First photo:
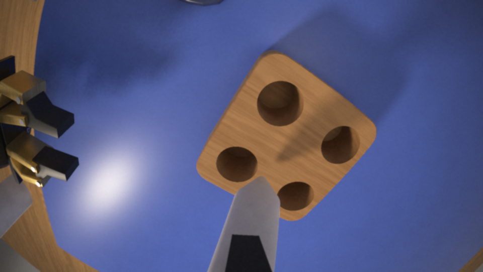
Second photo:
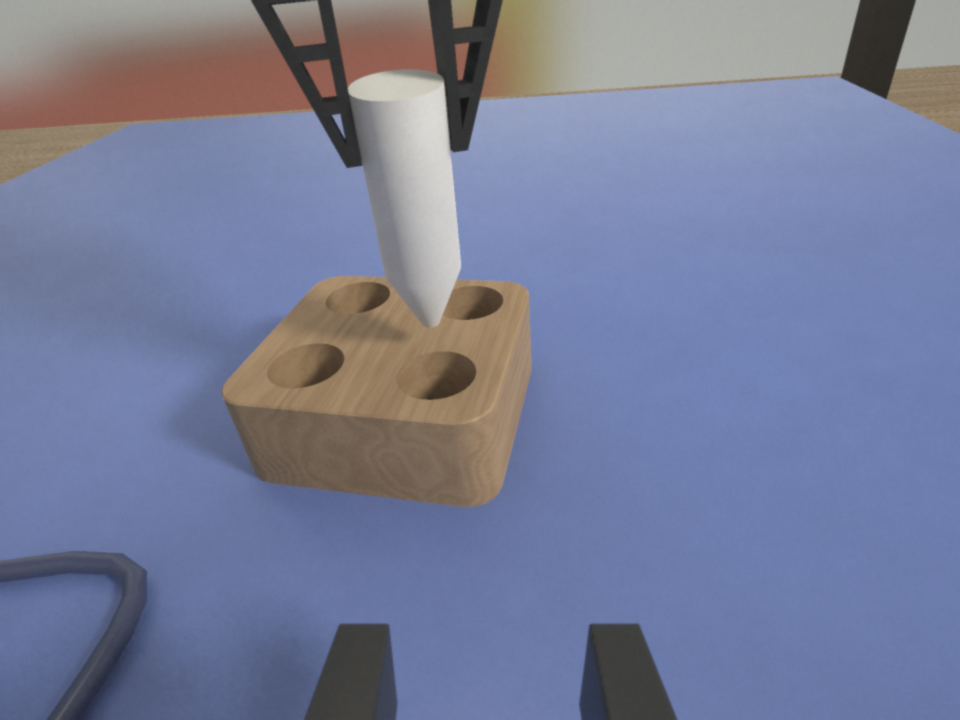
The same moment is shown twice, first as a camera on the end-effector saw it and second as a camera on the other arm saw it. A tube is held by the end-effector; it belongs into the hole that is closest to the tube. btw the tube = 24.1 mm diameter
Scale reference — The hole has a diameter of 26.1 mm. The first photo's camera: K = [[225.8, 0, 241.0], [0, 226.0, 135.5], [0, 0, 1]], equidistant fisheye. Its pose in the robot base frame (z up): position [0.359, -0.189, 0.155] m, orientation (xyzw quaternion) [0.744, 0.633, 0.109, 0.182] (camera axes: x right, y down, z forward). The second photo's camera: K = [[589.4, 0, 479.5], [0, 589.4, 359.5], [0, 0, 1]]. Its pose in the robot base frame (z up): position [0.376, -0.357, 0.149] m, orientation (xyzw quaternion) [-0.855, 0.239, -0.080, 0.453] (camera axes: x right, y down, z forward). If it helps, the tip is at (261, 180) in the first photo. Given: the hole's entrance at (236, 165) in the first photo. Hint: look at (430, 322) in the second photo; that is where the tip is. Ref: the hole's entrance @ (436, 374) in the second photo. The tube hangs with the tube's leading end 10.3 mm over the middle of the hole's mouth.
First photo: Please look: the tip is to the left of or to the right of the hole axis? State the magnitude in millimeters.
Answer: right, 15.5 mm
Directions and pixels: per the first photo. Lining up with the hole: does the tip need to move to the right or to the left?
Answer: left
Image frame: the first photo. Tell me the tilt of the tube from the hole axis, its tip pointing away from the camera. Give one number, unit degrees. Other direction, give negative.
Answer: 1
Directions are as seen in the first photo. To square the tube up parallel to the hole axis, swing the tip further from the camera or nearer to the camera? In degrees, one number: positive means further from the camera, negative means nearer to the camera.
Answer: -1
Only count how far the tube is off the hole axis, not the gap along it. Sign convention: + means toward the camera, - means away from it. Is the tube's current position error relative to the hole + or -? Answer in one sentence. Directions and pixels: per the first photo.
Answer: The error is -.
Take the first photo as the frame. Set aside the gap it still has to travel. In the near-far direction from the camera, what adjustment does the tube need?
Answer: Move it nearer the camera.
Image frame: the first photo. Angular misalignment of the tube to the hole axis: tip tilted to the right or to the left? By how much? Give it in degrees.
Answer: right, 7°
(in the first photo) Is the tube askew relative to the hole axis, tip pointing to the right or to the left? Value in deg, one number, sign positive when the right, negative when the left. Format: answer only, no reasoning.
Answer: 7
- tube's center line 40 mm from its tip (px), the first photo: (251, 229)
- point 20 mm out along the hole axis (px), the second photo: (428, 321)
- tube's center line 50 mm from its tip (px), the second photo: (410, 181)
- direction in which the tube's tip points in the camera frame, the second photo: [0.06, 0.74, 0.67]
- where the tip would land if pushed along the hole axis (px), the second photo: (434, 347)
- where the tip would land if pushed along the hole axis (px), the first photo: (261, 170)
